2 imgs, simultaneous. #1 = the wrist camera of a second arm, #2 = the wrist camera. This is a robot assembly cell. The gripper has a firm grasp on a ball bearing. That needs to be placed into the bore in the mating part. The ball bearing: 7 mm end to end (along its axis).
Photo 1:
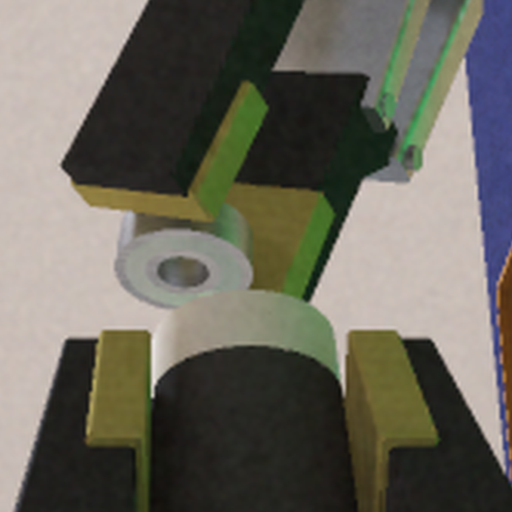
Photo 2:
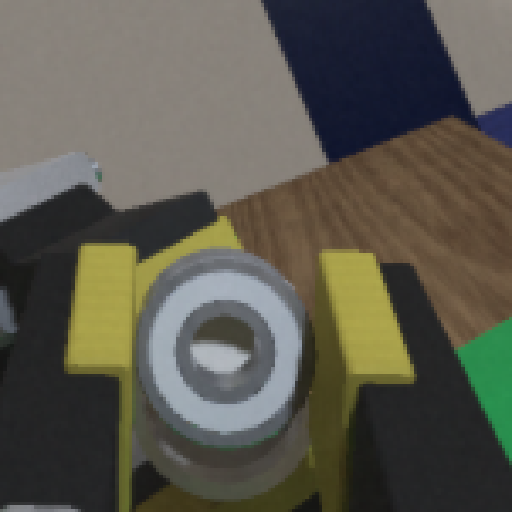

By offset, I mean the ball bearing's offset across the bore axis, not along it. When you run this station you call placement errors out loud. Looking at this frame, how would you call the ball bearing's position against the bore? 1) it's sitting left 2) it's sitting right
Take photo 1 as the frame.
1

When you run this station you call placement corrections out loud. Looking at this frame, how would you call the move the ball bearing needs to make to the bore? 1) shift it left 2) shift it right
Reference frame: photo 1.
2

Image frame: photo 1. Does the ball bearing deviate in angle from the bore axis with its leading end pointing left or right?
left

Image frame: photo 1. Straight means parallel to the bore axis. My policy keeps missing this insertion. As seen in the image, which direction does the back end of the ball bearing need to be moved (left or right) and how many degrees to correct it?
Left, 4 degrees

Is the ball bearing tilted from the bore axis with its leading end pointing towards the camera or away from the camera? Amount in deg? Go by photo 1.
away, 1°

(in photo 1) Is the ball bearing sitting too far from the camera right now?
Yes

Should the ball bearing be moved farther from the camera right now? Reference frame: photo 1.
No
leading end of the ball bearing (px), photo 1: (183, 272)
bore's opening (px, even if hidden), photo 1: (243, 343)
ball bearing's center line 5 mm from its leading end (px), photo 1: (185, 244)
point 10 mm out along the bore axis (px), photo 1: (240, 280)
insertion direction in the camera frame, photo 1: [0.00, 0.64, -0.77]
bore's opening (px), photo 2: (223, 394)
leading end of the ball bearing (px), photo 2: (221, 337)
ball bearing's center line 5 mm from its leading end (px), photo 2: (224, 347)
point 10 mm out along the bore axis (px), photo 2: (227, 410)
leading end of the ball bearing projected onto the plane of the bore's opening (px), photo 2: (216, 321)
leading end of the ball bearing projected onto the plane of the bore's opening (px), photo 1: (183, 356)

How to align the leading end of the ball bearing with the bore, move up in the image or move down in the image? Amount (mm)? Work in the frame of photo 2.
down, 9 mm

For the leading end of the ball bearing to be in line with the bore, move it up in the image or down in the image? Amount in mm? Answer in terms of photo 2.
down, 9 mm

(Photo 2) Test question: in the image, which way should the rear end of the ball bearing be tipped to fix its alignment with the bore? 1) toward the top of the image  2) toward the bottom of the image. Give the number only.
1

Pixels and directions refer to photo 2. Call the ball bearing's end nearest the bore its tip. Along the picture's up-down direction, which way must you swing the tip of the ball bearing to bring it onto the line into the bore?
Downward
